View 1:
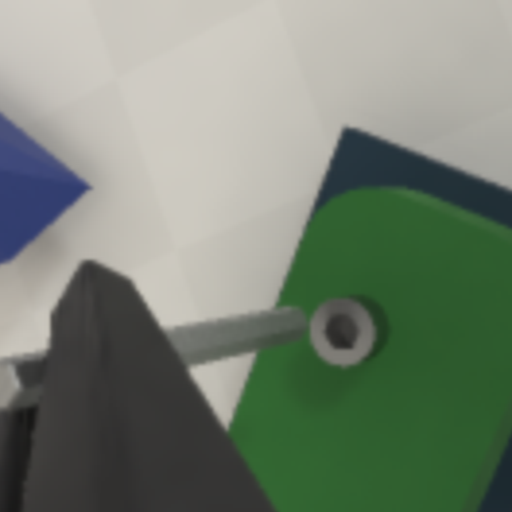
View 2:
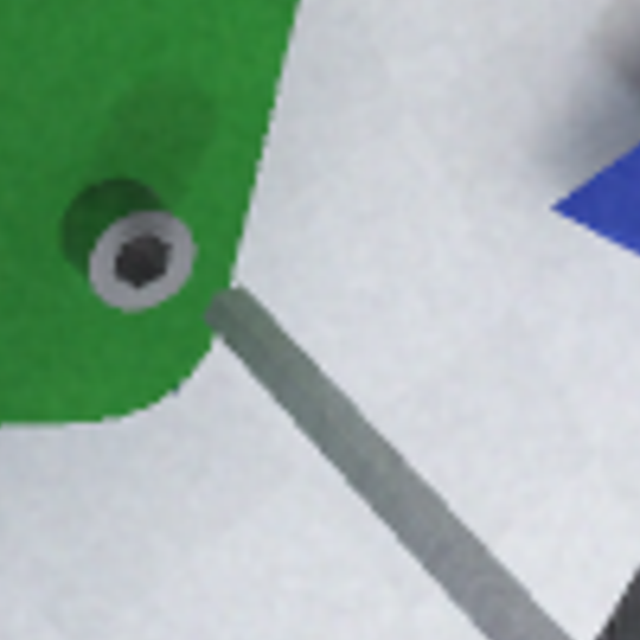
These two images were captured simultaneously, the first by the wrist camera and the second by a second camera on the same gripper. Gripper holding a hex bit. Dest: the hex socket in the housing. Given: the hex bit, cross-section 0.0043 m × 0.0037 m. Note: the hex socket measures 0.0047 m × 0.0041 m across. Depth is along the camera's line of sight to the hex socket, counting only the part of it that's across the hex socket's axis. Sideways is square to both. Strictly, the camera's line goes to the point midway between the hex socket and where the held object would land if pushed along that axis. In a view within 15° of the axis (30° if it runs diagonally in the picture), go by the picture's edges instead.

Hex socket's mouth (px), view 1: (341, 331)
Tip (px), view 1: (293, 323)
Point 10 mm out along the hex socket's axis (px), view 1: (308, 339)
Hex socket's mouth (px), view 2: (142, 261)
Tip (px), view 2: (228, 308)
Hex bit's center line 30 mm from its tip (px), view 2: (447, 549)
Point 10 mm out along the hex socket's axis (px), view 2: (204, 331)
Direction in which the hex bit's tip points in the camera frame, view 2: [-0.59, -0.58, 0.57]
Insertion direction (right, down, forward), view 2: [-0.59, -0.58, 0.57]
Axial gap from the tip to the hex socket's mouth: 6.7 mm
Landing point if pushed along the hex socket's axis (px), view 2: (187, 262)
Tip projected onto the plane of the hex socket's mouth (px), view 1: (315, 318)
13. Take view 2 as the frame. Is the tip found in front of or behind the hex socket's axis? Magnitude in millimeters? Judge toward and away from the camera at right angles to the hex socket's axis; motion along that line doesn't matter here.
Behind, 2.7 mm
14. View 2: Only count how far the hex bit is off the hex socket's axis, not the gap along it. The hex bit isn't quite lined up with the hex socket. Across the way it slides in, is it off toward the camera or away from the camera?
away
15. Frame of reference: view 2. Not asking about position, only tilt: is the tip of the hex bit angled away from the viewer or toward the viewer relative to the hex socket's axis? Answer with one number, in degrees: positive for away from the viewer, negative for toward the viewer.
0
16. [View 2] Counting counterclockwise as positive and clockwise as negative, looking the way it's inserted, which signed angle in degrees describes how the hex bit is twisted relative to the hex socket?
-12°
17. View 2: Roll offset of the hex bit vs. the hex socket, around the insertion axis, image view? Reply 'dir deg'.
cw 12
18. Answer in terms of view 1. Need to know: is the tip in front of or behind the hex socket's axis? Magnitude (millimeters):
Behind, 2.8 mm
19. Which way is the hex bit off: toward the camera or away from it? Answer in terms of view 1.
Away from the camera, 2.8 mm.
